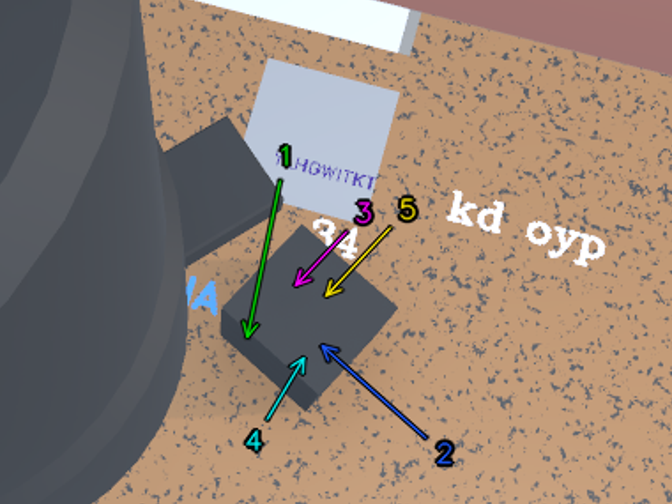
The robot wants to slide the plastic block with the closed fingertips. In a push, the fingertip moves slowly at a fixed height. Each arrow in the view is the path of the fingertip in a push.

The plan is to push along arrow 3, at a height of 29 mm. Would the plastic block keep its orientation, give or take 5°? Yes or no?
No
